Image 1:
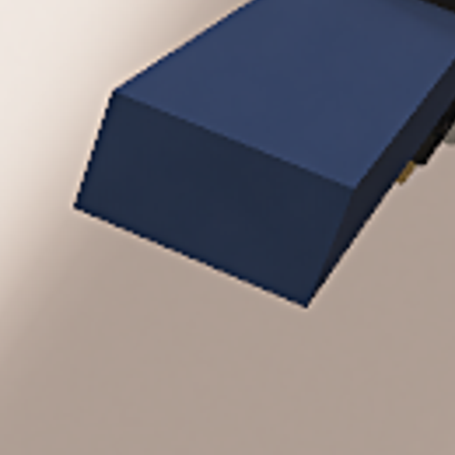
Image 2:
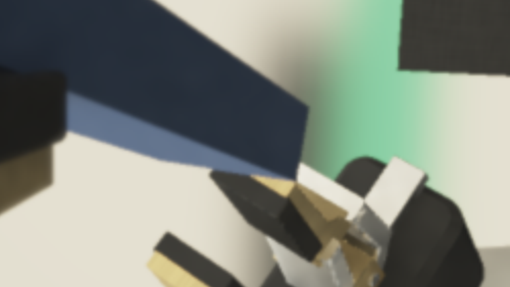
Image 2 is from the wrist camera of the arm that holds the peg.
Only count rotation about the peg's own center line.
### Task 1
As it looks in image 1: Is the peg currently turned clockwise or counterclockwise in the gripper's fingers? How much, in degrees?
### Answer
5.7° counterclockwise
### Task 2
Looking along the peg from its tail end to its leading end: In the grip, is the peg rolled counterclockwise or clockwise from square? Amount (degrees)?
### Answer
5.7° clockwise
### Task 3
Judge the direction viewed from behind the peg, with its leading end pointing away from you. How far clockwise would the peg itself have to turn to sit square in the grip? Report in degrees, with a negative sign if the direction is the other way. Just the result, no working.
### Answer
-5.7
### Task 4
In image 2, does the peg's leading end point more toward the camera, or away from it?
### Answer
away
